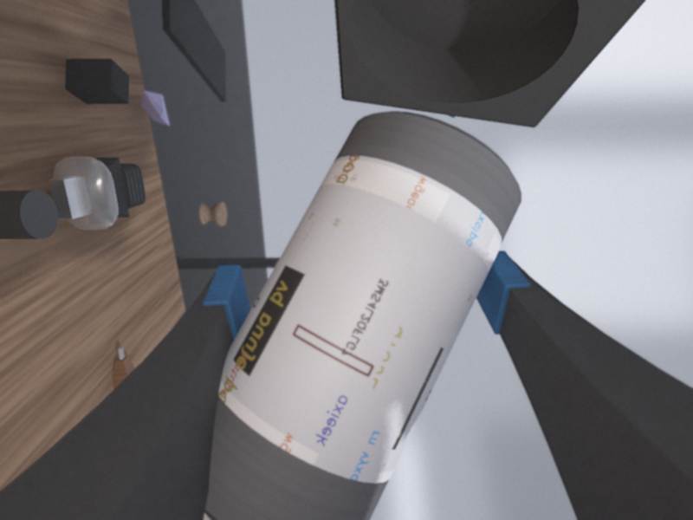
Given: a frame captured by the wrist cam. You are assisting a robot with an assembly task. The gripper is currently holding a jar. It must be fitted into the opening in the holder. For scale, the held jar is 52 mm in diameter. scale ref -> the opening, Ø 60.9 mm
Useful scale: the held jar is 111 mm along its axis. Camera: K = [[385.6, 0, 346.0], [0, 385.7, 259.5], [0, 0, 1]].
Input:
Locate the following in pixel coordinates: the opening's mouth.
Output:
(454, 39)
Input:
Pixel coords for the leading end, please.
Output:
(433, 167)
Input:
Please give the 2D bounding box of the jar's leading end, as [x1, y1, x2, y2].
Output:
[361, 111, 517, 210]
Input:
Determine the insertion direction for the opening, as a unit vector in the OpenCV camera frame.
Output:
[0.18, -0.97, 0.17]
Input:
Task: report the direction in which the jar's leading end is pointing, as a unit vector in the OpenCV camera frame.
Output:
[0.47, -0.88, 0.13]
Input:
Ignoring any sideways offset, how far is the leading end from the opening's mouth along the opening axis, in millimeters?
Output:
35.2 mm
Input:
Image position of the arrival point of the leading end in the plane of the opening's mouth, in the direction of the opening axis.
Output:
(449, 60)
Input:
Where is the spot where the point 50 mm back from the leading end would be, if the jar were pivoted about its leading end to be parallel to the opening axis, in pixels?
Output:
(408, 339)
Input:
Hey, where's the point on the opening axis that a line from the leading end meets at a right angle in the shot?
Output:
(437, 153)
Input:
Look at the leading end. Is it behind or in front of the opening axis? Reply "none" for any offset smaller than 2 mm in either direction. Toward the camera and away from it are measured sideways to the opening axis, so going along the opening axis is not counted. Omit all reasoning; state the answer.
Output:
Behind
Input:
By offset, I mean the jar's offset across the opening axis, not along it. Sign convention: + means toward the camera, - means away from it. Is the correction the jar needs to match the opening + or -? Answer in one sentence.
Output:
The correction is +.
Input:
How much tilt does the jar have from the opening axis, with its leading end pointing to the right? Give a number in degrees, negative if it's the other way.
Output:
18
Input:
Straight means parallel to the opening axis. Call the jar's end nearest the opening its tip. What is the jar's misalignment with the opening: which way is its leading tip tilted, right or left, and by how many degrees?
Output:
Right, 18 degrees
